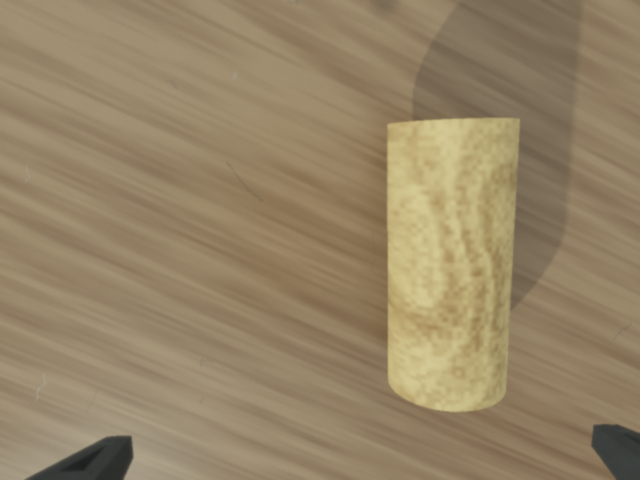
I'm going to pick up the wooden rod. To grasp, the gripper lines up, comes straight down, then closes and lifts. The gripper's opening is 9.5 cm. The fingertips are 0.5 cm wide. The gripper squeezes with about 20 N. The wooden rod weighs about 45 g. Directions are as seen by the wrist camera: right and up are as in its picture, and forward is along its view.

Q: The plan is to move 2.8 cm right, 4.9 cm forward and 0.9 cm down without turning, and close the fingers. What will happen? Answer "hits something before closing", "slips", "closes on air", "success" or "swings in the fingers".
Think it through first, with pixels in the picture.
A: Open fingertips: (286, 407) and (591, 400)
Their height above the table: 1.9 cm
Way in: clear.
Between the pads: nothing. They close 0.4 cm to the side of it.
Answer: closes on air

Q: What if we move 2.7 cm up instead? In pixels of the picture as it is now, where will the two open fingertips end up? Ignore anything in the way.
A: (132, 314) and (592, 305)

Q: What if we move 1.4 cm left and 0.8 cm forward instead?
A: (84, 431) and (511, 421)
